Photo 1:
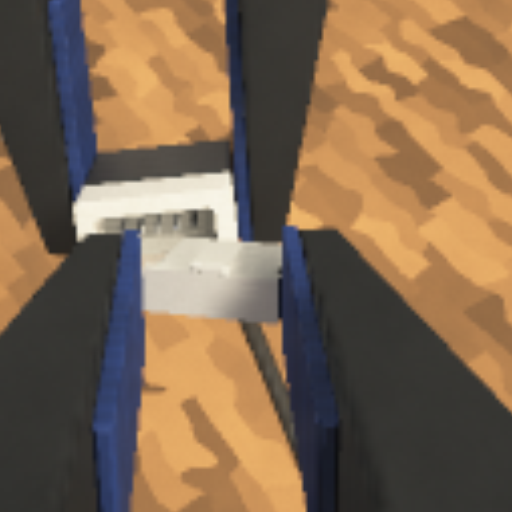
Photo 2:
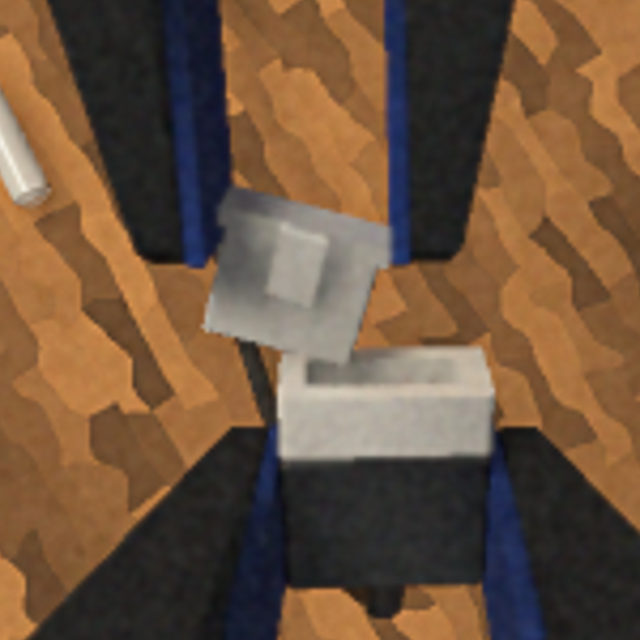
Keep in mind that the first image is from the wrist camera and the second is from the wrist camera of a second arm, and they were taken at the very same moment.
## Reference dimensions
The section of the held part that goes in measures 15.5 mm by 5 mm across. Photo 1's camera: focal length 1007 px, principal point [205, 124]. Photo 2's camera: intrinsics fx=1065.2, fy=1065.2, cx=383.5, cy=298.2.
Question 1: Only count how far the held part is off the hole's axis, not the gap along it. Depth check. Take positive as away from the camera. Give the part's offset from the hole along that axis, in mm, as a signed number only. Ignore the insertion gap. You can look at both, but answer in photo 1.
+1.6

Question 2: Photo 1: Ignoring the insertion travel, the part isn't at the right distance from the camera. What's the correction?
Bring it closer to the camera.

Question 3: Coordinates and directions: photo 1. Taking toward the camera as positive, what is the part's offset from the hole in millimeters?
-1.6 mm

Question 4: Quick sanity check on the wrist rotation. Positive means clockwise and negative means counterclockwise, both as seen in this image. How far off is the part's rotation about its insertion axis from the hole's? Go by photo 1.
5°

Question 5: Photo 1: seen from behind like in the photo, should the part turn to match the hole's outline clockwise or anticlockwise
anticlockwise

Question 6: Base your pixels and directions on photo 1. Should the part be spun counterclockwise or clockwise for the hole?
Counterclockwise

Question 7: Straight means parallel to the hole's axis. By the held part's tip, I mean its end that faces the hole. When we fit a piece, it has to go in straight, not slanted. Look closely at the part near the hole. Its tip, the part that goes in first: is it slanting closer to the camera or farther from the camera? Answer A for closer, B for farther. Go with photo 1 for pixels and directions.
B

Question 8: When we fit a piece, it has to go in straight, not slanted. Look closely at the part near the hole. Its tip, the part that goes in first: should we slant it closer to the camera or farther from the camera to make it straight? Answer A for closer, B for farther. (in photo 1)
A

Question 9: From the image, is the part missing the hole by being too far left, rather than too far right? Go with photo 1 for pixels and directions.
No

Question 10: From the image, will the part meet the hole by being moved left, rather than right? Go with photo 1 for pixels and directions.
Yes

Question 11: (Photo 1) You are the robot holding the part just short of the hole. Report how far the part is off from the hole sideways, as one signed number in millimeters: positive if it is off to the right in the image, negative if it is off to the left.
+11.4 mm

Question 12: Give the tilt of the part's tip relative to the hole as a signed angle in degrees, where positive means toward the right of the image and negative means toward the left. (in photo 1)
+16°

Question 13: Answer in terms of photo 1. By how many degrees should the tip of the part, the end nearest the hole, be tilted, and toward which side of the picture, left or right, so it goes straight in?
16° to the left
